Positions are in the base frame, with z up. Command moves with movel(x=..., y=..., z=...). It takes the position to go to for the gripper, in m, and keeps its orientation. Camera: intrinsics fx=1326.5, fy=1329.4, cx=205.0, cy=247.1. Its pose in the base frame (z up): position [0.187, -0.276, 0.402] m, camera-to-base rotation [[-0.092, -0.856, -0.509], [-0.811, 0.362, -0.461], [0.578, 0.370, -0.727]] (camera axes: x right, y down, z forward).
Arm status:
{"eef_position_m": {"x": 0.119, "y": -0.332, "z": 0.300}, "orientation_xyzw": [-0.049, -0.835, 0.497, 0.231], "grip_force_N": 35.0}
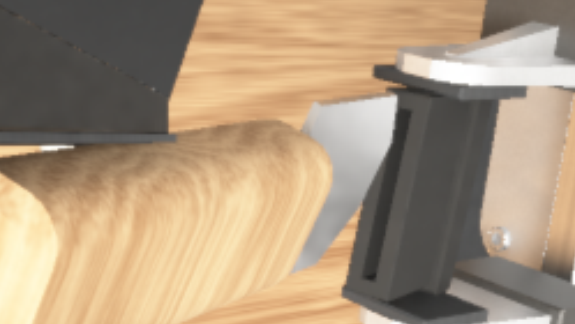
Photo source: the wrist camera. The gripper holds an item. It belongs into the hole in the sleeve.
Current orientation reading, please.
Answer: [-0.049, -0.835, 0.497, 0.231]
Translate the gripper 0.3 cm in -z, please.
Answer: movel(x=0.119, y=-0.332, z=0.297)
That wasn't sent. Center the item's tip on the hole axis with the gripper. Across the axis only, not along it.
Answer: movel(x=0.114, y=-0.328, z=0.297)
